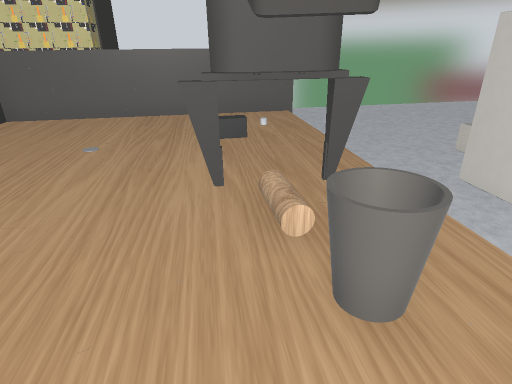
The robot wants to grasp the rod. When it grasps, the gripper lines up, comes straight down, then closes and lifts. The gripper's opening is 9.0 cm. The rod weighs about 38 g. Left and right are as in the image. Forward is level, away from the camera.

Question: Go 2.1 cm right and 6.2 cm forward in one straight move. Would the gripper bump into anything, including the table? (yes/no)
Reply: no
